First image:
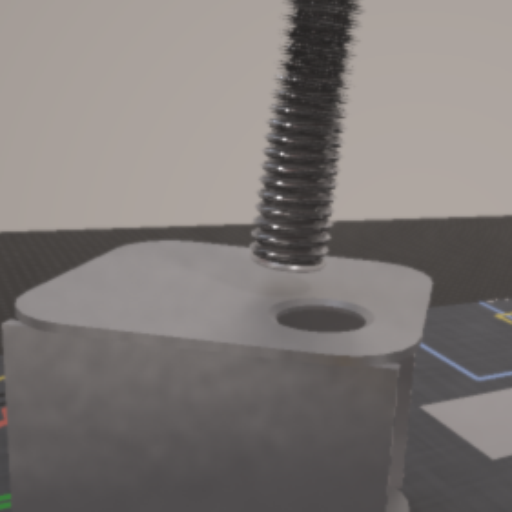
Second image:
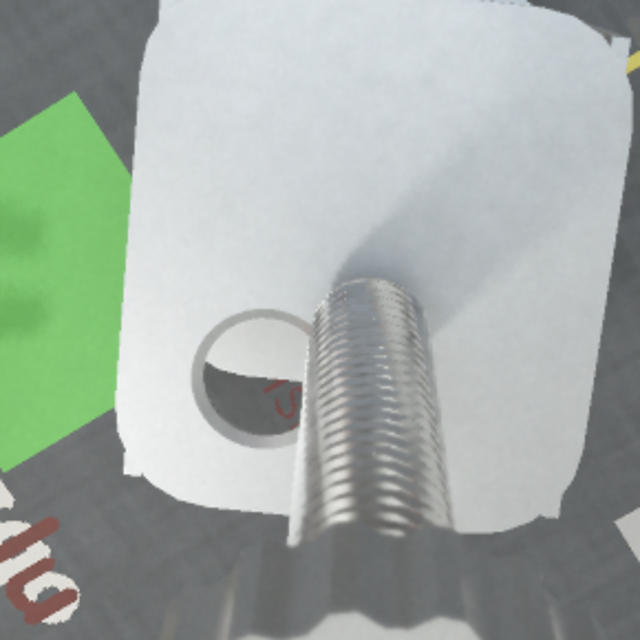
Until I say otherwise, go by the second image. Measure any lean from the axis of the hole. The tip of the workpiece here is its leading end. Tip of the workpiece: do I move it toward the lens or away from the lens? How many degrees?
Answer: Away from the lens, 5°
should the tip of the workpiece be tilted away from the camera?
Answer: yes
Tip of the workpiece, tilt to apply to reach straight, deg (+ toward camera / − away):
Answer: -5°
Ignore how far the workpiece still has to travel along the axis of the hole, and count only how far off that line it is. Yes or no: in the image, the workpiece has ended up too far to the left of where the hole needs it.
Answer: No
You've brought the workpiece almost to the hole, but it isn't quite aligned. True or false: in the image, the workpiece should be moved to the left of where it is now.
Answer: True
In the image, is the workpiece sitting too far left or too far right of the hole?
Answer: Right
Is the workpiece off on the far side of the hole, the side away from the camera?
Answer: No
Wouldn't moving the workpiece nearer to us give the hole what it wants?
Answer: No
